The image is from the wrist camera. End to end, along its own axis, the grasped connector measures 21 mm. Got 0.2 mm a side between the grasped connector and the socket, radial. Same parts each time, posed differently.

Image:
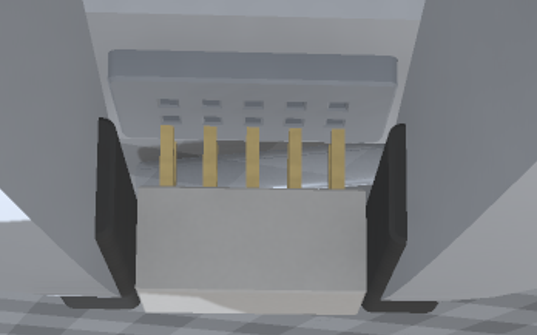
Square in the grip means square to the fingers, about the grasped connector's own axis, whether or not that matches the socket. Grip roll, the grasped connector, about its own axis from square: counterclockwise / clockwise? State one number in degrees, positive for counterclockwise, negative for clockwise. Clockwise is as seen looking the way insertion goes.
0
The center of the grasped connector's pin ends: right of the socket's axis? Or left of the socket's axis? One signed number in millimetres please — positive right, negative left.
0
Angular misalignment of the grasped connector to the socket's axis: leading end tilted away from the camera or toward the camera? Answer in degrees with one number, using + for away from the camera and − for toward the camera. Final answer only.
0
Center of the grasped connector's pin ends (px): (252, 137)

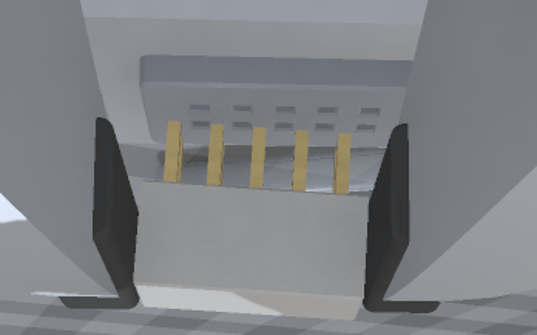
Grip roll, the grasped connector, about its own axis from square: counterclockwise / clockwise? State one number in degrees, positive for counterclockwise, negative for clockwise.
0
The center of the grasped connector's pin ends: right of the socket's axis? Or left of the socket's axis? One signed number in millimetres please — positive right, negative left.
-3
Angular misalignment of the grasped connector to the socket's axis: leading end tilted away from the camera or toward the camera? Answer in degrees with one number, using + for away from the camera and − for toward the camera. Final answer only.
0
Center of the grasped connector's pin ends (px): (259, 137)

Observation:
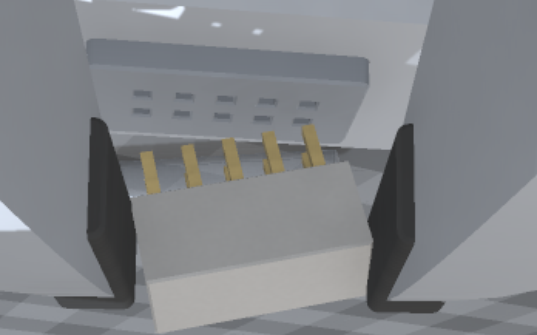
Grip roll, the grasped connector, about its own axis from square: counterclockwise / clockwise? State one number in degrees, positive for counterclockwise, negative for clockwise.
2
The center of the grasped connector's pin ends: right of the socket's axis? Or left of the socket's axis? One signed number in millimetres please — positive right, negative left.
1
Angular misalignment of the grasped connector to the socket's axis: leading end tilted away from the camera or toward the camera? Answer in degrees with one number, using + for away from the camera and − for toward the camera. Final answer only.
19
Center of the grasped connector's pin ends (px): (228, 155)

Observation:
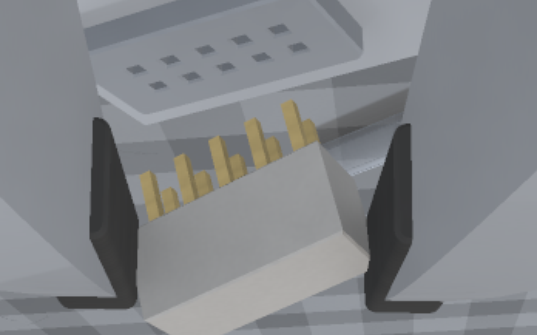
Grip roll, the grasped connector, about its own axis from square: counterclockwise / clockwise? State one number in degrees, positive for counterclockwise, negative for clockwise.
28
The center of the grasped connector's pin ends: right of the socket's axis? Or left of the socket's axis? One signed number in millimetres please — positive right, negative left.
1
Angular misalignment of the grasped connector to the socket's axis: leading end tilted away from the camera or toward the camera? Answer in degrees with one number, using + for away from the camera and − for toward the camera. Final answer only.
11
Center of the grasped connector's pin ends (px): (226, 149)

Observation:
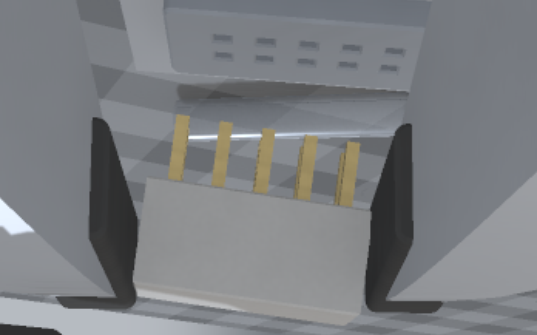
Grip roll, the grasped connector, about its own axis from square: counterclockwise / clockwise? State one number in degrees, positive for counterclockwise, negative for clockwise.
-4
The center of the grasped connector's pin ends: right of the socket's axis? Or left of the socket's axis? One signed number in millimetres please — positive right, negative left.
-4
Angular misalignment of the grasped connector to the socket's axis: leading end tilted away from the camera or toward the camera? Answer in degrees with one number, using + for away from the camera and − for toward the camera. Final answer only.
-3
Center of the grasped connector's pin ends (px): (267, 136)

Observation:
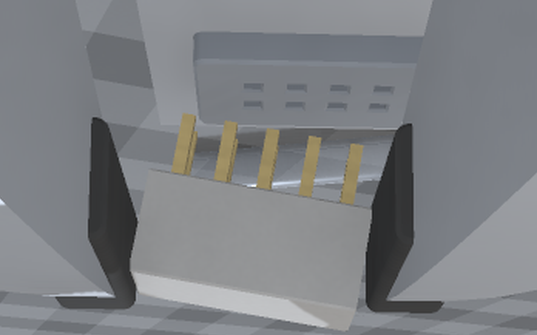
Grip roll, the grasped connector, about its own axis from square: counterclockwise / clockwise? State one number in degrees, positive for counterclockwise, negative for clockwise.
0
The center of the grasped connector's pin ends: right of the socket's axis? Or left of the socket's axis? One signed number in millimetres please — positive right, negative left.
-8
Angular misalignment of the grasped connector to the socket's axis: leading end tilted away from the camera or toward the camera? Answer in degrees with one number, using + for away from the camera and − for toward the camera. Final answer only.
1
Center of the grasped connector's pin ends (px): (272, 139)
